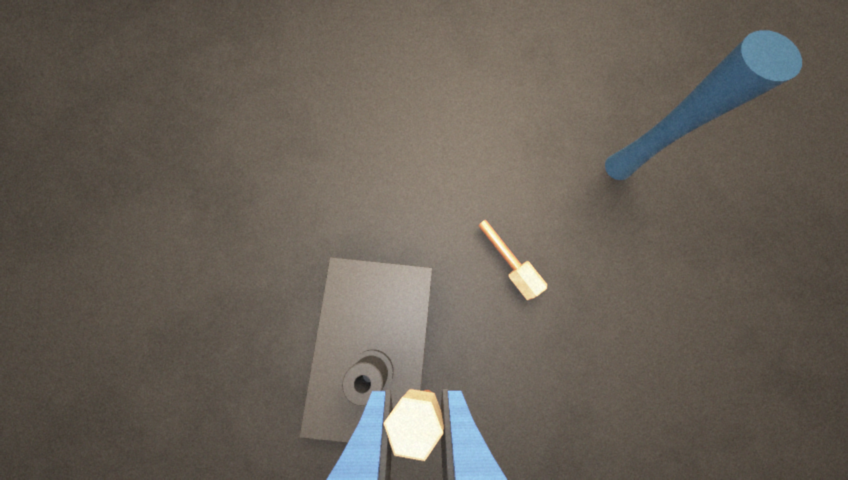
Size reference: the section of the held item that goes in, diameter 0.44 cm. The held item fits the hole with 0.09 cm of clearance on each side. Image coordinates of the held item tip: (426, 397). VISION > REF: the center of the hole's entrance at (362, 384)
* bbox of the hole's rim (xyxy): [353, 374, 371, 393]
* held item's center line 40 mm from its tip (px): (414, 425)
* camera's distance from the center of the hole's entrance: 12.9 cm
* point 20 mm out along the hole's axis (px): (351, 398)
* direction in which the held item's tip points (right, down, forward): [0.08, 0.31, 0.95]
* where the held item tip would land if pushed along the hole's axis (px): (426, 390)
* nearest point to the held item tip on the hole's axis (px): (357, 389)
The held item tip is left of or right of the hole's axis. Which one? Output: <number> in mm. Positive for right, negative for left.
23
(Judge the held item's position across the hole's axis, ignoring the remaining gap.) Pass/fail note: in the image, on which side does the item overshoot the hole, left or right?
Right
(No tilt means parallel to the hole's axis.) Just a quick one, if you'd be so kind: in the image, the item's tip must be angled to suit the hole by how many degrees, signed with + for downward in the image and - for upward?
-5.2°
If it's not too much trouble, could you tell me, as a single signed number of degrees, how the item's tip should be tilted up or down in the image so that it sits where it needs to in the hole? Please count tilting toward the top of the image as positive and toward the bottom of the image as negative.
+5.2°
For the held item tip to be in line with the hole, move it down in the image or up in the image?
up
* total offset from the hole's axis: 23 mm
